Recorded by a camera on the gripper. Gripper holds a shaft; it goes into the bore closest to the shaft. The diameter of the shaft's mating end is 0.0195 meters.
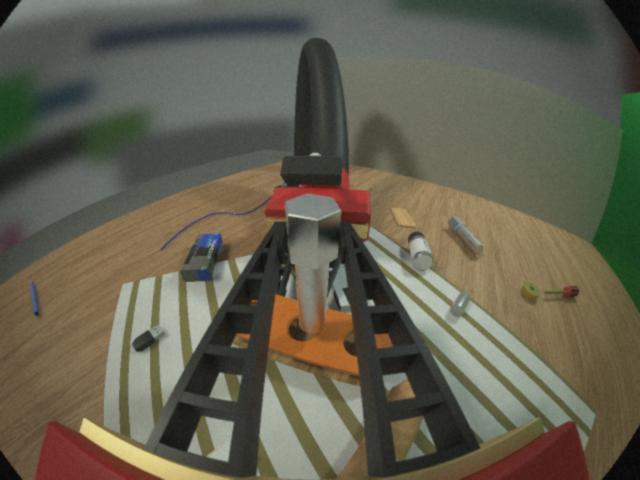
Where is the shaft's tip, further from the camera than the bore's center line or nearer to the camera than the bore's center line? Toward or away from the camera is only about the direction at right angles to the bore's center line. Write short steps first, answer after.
Tip at (312, 323), bore at (303, 327)
Gap along the axis ≈ 11.6 mm
Pushed straight in, it lands at (312, 332)
Its miss has a component of 4.4 px nearer to the camera
Scale that way ≈ 1.03 px/mm
Offset = 4.4 / 1.03 = 4.3 mm
Final answer: Nearer
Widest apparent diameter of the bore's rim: 30 px
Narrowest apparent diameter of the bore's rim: 24 px
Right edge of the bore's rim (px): (318, 327)
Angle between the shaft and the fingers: 90°
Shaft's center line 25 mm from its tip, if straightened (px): (312, 303)
